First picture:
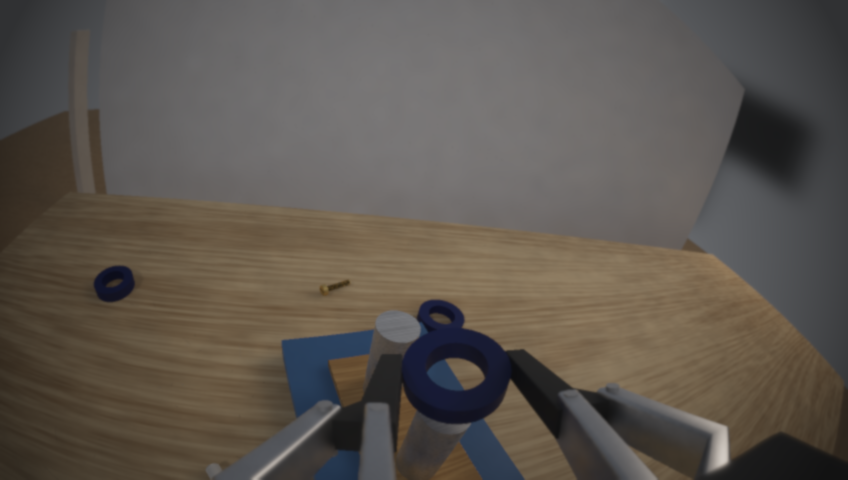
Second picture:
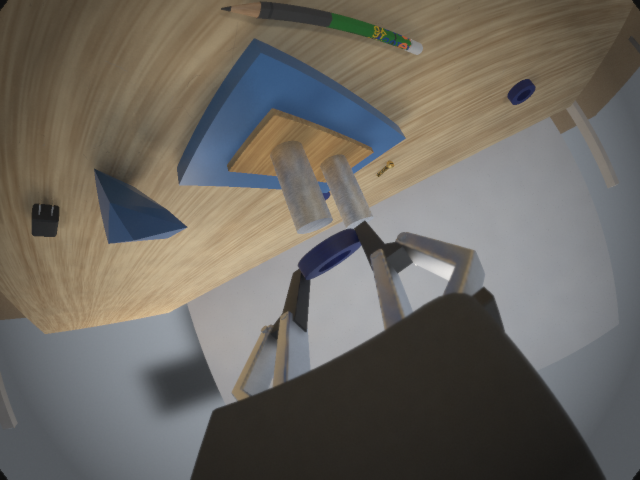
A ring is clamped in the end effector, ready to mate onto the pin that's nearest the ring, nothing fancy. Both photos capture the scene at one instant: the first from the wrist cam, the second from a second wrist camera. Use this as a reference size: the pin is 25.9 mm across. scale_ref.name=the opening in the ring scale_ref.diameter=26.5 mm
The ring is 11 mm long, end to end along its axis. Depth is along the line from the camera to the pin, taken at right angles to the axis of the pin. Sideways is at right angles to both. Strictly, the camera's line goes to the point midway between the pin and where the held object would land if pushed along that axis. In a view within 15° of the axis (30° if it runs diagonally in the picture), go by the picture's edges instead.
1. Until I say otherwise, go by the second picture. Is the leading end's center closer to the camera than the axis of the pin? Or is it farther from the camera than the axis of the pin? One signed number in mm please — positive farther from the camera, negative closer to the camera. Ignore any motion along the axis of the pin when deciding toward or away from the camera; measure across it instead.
5.9
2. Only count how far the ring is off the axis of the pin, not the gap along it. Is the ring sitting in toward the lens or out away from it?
out
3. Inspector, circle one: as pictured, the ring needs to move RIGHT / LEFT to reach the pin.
Left
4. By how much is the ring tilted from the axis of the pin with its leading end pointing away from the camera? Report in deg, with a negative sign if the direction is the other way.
4
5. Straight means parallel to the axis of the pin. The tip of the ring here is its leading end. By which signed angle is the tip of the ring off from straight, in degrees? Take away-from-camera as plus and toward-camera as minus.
+4°
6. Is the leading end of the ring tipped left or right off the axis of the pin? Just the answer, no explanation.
Left
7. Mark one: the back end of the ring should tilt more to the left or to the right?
left
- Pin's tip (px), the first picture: (446,410)
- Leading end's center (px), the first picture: (455,380)
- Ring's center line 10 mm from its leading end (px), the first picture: (456,366)
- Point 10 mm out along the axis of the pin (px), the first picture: (452,399)
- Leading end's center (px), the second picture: (326,248)
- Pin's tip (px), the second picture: (315,226)
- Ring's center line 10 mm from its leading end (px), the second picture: (334,260)
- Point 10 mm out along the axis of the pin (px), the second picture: (320,239)
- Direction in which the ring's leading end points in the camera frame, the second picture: [-0.54, -0.81, 0.25]
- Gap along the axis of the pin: 15.9 mm
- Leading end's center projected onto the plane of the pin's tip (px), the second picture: (318,227)
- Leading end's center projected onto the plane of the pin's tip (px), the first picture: (445,400)
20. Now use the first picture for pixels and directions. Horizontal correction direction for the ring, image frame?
right
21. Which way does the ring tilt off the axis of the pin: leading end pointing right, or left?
Right
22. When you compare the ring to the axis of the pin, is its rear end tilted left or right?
Left
